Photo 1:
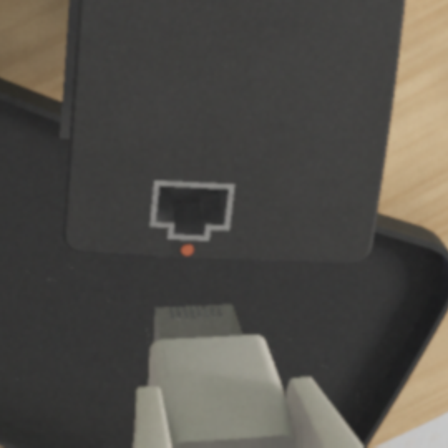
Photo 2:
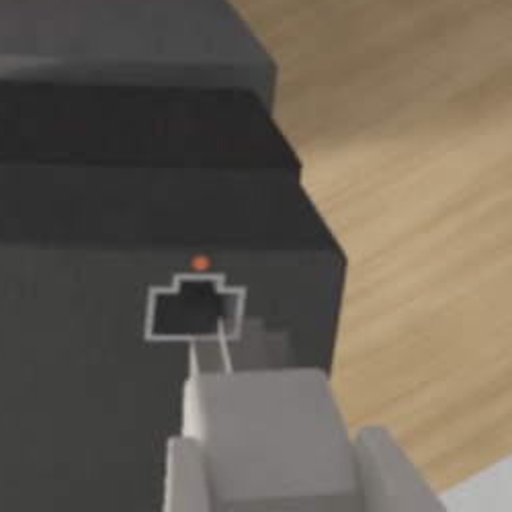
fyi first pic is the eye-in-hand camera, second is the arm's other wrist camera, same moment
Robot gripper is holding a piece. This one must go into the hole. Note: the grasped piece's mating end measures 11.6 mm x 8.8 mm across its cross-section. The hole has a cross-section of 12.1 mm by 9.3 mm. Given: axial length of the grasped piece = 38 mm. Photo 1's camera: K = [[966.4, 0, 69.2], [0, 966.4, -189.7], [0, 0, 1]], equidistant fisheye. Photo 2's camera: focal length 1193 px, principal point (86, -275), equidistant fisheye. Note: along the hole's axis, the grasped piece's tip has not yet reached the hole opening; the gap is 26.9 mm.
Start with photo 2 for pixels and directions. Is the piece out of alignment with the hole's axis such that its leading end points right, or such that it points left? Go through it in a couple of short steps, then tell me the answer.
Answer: Leading end at (238, 355)
30 mm back along its center line: (272, 497)
If it were straight, that would be at (291, 497)
The difference has a component of 17.4 px left
At about 10.15 px/mm, that's 17.4 / 10.15 = 1.7 mm
Its rear end leans asin(1.7 / 30) = 3° that way, so its leading end points right
So: right
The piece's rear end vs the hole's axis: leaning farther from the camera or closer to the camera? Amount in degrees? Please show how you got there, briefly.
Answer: If it were straight, the piece would be seen about 32° from end-on
It's seen about 31° from end-on
Its rear end leans 32 - 31 = 1° closer to the camera, so its leading end points farther from the camera
So: closer, 1 deg
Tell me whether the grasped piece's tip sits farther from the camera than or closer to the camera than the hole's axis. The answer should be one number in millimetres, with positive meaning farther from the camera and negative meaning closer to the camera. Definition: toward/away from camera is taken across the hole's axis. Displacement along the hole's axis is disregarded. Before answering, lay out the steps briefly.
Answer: Photo 2: leading end at (238, 355), hole at (195, 314)
Photo 1: leading end at (192, 323), hole at (192, 205)
Let g be the gap along the axis, d the offset away from photo 2's camera, and s the offset to the right in photo 2
s ≈ 3.6 mm
In photo 2 it looks 6.6 mm out along the axis: 0.5 g + 0.87 d - 0.02 s = 6.6
In photo 1 it looks 18.2 mm out along the axis: 0.4 g - 0.91 d + 0.13 s = 18.2
Solving: g = 26.8 mm, d = -7.7 mm
So: -7.7
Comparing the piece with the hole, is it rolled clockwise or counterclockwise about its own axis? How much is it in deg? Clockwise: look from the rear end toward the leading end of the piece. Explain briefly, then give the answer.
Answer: Across its leading end, its midline runs from (190, 356) to (285, 352)
Matched to the hole, that would run from (190, 354) to (285, 355)
So it's rolled about 4° counterclockwise
So: counterclockwise, 4 deg
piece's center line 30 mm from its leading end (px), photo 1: (220, 439)
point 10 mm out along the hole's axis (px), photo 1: (195, 229)
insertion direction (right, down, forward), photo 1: [0.06, 0.00, 1.00]
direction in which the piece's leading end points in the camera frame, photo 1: [0.00, 0.00, 1.00]
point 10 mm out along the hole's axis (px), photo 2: (205, 347)
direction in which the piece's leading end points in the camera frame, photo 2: [0.00, 0.00, 1.00]
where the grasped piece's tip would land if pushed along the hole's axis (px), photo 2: (204, 262)
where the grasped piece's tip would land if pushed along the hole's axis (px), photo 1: (184, 249)
